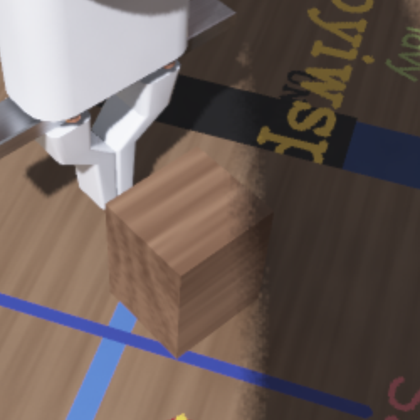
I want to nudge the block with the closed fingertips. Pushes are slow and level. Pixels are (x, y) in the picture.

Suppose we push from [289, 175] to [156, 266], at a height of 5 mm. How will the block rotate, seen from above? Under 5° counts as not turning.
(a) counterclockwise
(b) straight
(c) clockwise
a
